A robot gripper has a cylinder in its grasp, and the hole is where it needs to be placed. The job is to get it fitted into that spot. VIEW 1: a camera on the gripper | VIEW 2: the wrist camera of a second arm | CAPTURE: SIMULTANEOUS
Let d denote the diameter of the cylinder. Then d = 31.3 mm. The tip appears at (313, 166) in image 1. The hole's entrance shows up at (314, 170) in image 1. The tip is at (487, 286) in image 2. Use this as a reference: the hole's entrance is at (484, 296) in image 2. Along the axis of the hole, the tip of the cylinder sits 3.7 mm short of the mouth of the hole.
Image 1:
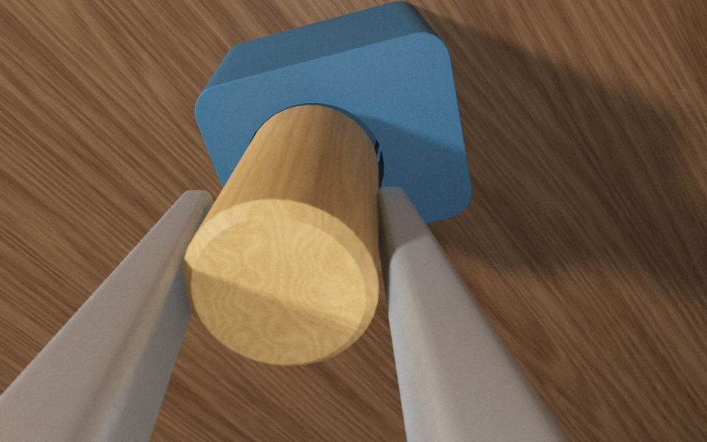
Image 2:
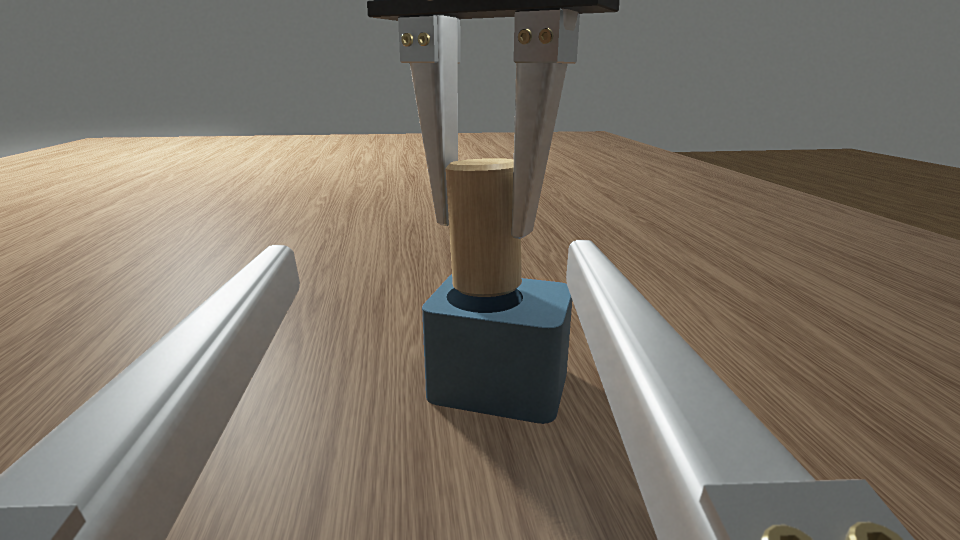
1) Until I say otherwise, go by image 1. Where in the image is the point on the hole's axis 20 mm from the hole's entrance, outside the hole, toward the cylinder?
(313, 207)
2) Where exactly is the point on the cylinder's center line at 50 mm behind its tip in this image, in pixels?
(283, 276)
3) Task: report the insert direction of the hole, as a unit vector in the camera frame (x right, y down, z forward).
[-0.04, -0.49, 0.87]
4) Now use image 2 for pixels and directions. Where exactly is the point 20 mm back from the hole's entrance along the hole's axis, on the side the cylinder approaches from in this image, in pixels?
(485, 254)
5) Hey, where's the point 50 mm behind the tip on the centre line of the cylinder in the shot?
(482, 175)
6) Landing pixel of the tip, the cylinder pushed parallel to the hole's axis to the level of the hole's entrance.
(487, 294)
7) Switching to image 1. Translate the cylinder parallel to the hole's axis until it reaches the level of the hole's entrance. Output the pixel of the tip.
(313, 160)
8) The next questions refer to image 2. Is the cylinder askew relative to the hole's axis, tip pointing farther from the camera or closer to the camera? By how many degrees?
Closer, 4°
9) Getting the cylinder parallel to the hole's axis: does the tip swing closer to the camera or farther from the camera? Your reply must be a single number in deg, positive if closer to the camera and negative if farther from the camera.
-4
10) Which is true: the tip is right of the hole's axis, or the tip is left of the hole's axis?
Right
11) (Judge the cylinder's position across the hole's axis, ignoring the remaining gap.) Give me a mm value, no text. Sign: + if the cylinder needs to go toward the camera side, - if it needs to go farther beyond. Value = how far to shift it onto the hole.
2.4
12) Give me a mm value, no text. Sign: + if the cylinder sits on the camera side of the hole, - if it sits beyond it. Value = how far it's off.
-2.4
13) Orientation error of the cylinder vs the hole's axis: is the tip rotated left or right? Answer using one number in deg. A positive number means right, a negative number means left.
3
